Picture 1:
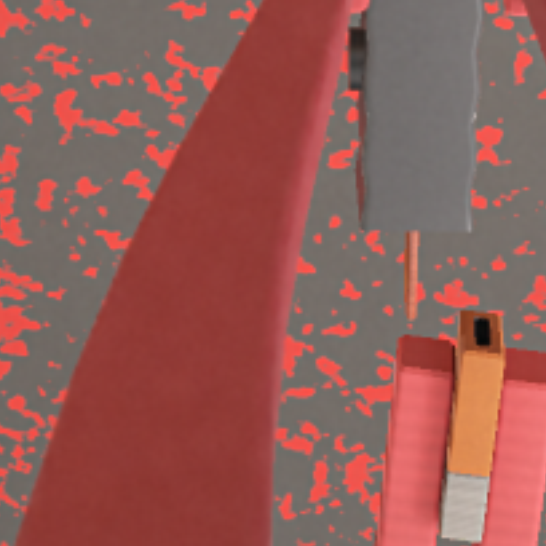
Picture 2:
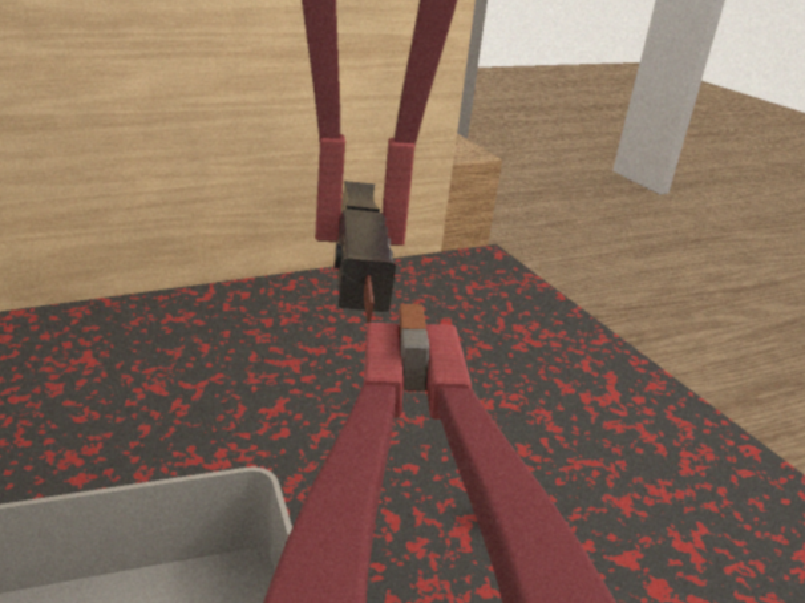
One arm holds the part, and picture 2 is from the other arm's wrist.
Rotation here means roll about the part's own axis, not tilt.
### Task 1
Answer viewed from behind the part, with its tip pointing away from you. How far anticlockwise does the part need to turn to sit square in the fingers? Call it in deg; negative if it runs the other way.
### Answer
-3
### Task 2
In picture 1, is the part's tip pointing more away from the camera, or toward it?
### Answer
away
